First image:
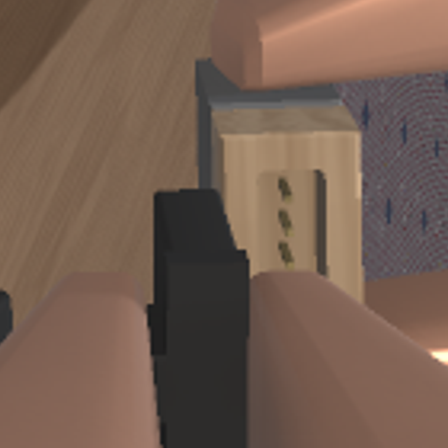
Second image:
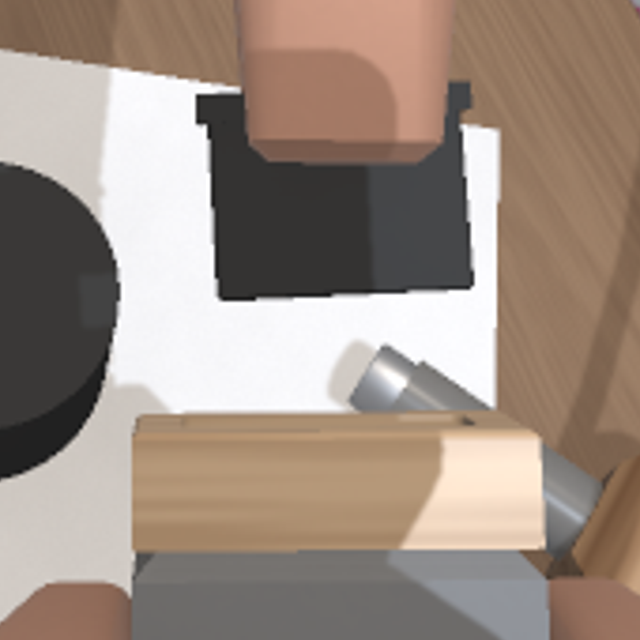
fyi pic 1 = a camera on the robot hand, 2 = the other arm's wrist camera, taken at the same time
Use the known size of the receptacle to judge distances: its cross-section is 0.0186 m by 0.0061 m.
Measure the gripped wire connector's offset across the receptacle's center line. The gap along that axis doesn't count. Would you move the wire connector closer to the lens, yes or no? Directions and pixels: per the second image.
Yes
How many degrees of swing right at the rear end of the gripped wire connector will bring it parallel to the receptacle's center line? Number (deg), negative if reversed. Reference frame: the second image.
+2
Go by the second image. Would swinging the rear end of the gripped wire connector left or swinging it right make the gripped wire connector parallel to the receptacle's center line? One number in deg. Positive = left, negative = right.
-2
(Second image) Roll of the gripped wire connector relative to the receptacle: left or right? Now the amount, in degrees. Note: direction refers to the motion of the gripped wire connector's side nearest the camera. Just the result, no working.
1° left
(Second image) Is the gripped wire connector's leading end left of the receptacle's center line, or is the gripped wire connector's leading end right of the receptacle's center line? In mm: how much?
1.4 mm right
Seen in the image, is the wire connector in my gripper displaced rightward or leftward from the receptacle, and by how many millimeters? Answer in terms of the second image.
Rightward, 1.4 mm
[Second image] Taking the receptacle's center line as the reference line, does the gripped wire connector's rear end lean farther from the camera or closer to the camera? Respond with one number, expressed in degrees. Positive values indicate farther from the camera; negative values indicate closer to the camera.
-1
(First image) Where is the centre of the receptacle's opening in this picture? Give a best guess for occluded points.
(293, 273)
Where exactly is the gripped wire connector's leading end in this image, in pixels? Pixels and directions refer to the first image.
(185, 292)
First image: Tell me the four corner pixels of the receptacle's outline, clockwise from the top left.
(256, 171), (325, 168), (329, 375), (260, 377)
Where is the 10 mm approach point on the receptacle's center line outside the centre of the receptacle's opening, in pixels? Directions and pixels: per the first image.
(312, 328)
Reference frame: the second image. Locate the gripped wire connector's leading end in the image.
(343, 293)
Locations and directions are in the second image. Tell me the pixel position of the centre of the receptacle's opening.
(326, 421)
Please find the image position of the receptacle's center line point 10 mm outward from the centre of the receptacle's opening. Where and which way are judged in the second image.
(322, 262)
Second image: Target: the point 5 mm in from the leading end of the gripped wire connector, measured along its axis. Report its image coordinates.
(338, 221)
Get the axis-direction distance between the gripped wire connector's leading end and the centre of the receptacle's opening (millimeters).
7.6
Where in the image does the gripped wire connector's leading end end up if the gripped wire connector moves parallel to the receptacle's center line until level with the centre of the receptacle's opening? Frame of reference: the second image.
(346, 405)
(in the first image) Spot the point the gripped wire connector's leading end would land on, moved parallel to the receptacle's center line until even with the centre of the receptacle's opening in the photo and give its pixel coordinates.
(178, 252)
